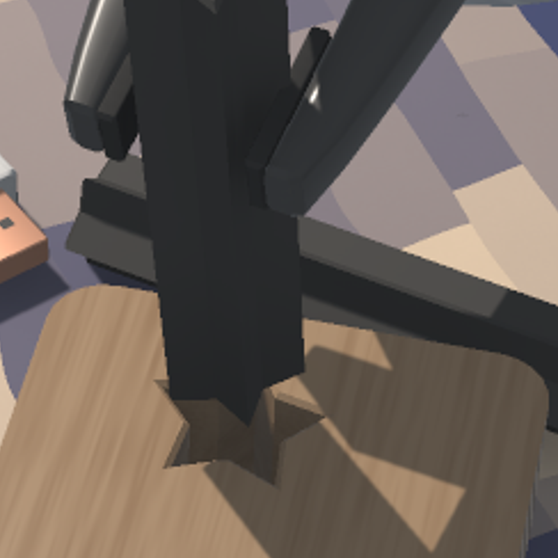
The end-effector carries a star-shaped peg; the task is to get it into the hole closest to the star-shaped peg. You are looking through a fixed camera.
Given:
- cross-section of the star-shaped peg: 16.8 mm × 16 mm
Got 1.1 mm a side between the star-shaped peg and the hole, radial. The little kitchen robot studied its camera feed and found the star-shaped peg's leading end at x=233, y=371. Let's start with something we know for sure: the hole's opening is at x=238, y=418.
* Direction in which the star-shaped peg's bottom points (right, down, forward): [-0.01, 0.55, 0.84]
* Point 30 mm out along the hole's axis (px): x=244, y=252
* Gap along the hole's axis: 7.7 mm
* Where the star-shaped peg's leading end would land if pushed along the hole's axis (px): x=232, y=411
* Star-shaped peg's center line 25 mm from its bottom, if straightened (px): x=237, y=229
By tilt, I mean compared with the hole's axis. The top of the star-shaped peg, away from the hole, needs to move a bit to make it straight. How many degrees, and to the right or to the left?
4° to the right
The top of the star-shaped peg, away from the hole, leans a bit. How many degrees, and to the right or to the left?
4° to the left
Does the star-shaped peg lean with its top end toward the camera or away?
toward
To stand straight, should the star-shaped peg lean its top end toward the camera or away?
away
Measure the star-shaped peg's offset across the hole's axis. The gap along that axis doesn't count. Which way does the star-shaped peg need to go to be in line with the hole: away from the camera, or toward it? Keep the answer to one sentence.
It needs to go toward the camera.
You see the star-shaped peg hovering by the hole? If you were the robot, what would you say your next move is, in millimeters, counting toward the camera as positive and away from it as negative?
+1.1 mm
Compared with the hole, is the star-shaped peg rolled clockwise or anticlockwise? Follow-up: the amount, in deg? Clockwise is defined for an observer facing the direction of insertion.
11° clockwise
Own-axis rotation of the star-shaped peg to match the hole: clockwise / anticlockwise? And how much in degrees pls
11° anticlockwise
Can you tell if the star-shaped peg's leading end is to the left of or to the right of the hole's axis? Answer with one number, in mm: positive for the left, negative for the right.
0.8
